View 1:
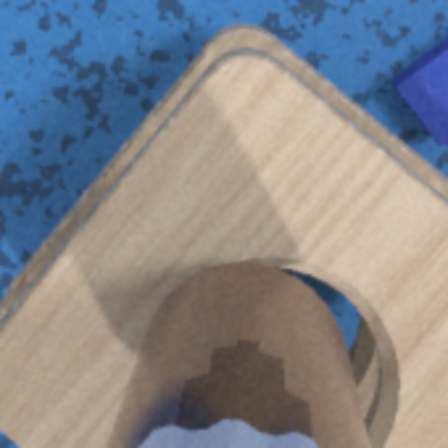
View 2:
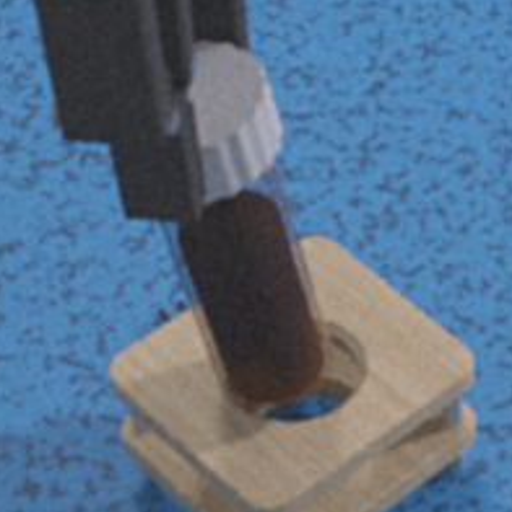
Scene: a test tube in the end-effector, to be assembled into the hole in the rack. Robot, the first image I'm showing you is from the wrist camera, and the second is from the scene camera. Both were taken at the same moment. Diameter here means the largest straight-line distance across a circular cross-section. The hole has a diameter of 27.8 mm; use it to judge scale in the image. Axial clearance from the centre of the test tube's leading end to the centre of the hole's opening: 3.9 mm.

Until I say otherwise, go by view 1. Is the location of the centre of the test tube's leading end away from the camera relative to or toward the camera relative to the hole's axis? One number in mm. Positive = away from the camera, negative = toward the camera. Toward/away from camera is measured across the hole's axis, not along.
-3.6
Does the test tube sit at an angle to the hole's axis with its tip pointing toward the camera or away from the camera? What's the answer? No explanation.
Away
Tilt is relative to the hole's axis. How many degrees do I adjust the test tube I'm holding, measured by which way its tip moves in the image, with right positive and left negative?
-2°
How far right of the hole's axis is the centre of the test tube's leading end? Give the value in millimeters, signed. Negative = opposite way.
-3.6
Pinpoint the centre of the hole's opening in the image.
(274, 382)
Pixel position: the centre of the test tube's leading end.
(244, 368)
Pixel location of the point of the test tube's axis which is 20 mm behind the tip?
(241, 422)
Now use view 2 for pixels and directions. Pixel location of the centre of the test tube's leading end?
(277, 369)
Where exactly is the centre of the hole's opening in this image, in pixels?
(296, 369)
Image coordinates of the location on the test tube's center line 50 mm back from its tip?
(225, 217)
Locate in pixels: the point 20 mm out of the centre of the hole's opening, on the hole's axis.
(290, 309)
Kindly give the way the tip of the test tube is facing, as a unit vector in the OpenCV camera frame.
[0.07, 0.72, 0.69]
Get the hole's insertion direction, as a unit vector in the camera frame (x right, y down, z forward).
[-0.06, 0.74, 0.67]
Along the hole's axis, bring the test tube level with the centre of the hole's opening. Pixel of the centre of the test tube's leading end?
(278, 380)
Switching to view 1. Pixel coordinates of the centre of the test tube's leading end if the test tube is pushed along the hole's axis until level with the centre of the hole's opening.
(243, 355)
